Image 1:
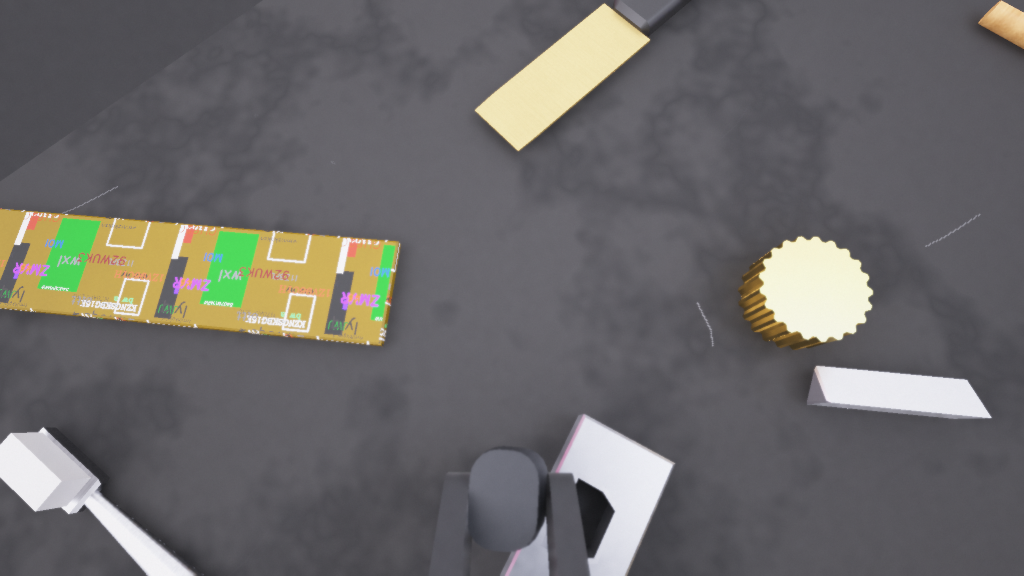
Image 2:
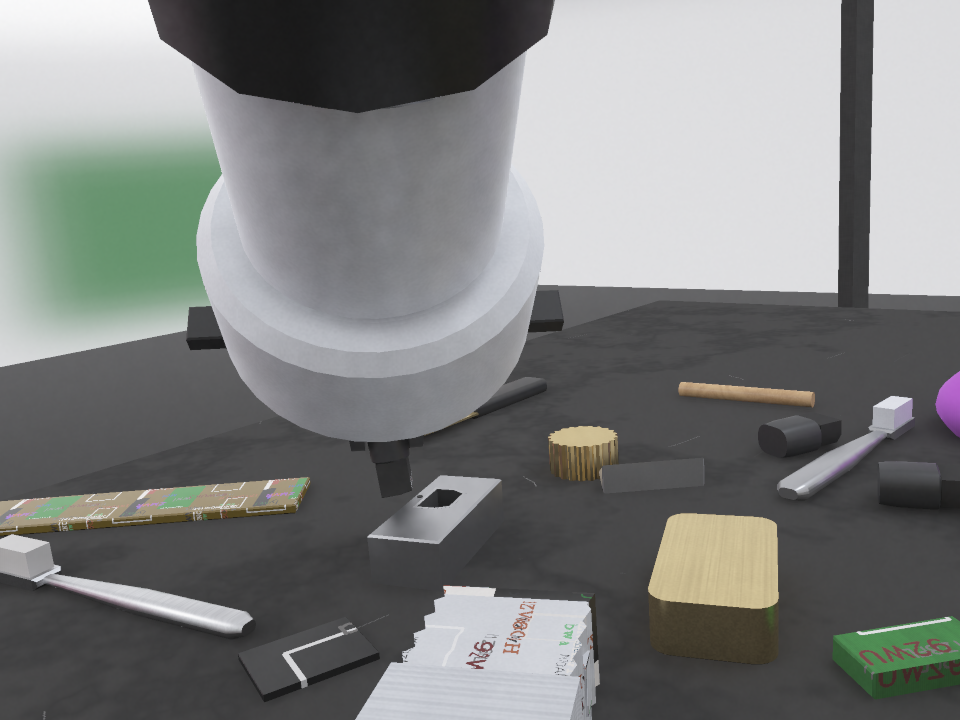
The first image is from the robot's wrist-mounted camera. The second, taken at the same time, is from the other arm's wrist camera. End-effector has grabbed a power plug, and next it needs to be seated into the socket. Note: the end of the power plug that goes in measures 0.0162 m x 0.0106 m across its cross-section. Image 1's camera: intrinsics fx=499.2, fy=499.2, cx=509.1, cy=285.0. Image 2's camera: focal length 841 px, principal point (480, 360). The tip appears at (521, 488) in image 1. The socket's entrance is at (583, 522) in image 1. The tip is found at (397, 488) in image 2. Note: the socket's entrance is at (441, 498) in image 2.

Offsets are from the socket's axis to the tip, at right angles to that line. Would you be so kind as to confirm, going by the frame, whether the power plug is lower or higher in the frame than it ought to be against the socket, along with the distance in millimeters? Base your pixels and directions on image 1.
Higher, 7.8 mm

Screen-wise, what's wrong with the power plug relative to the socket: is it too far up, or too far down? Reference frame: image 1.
It's too far up on the screen.

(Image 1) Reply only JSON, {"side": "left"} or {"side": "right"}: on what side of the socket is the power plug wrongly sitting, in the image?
{"side": "left"}

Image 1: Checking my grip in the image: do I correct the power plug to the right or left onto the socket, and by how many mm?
Right, 14.8 mm

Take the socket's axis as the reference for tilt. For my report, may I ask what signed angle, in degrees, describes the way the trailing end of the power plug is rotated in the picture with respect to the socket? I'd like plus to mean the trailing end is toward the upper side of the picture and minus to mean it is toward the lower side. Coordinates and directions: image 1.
+3°

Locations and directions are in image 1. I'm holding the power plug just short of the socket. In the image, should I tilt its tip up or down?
Up

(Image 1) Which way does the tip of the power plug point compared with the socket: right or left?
Right

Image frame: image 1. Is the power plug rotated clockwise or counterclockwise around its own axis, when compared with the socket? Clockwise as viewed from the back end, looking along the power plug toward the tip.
Counterclockwise
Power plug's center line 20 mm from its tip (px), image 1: (510, 494)
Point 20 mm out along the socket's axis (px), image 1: (593, 540)
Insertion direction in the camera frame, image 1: [0.05, 0.27, 0.96]
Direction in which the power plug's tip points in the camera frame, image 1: [0.13, 0.32, 0.94]
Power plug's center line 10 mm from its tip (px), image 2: (392, 461)
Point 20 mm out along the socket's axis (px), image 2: (436, 444)
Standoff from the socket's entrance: 0.0027 m
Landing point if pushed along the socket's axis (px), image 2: (398, 495)
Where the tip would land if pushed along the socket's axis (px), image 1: (521, 486)
